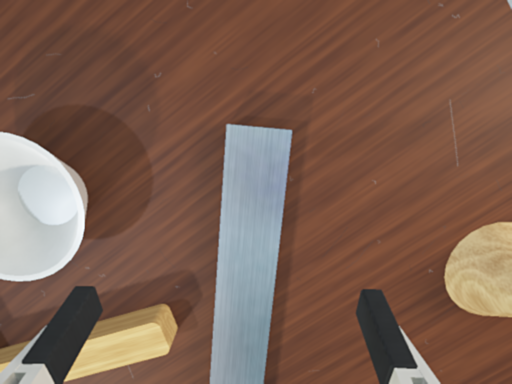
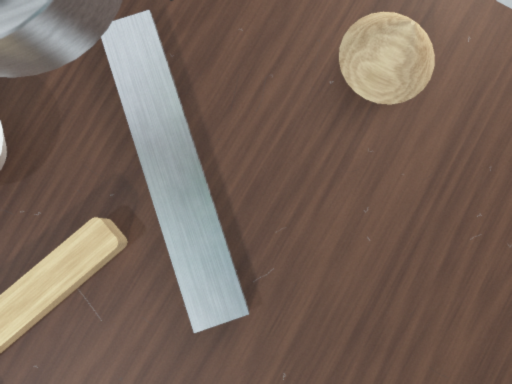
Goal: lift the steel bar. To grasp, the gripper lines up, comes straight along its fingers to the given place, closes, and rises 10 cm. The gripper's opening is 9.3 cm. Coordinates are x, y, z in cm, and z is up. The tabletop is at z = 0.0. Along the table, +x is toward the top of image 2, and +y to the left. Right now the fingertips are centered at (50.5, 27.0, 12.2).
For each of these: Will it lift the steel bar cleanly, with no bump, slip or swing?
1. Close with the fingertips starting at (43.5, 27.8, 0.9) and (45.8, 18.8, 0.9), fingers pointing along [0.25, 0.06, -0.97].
Yes
